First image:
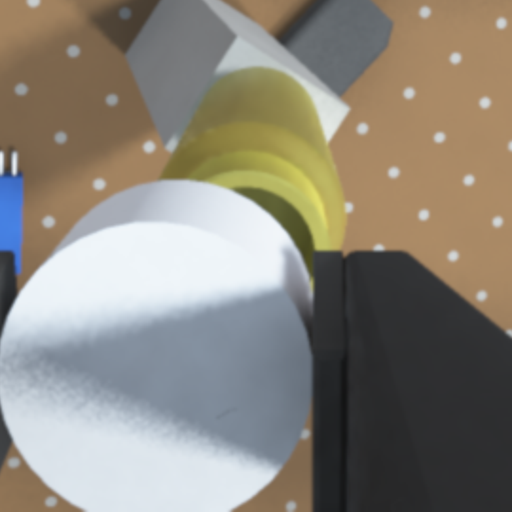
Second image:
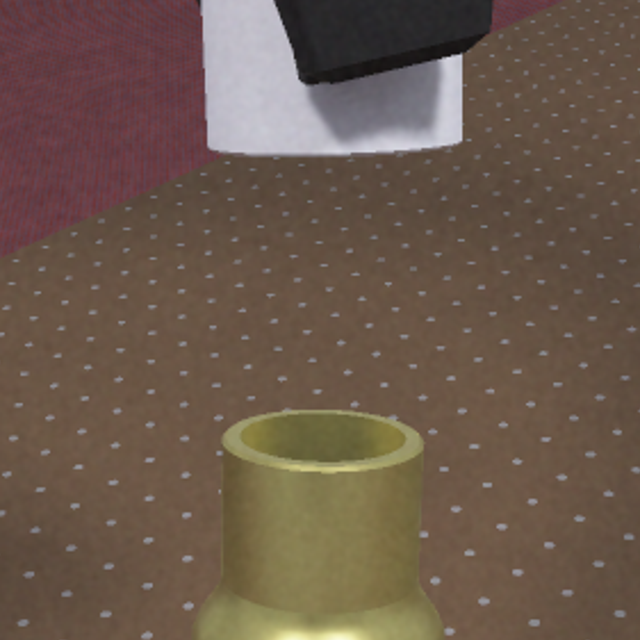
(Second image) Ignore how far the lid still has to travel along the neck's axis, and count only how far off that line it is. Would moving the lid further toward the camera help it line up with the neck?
Yes

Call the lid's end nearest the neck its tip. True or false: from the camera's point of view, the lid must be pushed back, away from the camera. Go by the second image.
False

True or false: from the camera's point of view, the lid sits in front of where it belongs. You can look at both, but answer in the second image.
False

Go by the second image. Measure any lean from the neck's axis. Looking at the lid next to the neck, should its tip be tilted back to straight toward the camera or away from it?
Its tip should be tilted back away from the camera.

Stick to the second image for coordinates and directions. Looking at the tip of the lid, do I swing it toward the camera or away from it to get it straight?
Away

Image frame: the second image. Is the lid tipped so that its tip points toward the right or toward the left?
Its tip points toward the right.

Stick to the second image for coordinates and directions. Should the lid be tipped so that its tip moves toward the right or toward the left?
Its tip should move toward the left.
